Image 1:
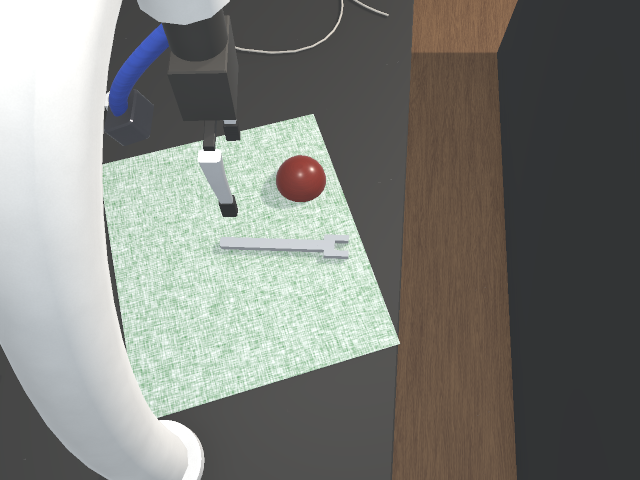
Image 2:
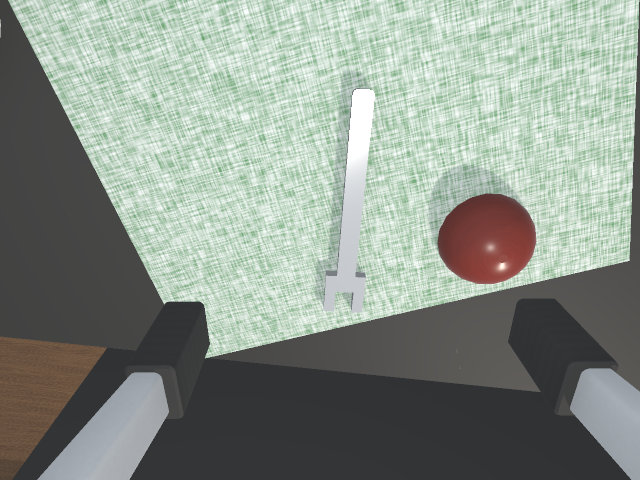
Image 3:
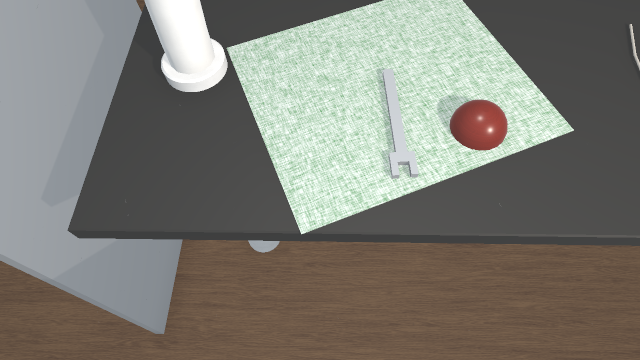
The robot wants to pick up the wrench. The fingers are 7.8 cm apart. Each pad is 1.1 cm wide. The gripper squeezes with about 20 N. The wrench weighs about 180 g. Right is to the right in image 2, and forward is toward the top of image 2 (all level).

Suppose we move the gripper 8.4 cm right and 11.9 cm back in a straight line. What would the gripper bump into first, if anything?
Nothing
